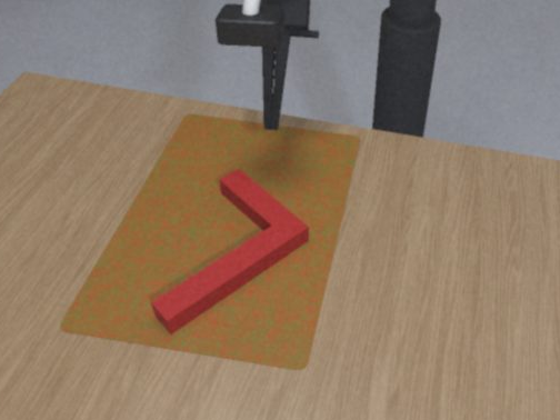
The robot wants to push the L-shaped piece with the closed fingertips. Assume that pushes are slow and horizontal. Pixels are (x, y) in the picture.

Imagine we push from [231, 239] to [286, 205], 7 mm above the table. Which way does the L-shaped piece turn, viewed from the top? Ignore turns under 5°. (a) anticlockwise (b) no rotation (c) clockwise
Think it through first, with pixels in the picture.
In the picture, it goes mostly right.
The center of mass is at [243, 244].
The push's line passes above the center of mass.
Pushing right, above the center of mass, turns it clockwise.
Answer: c
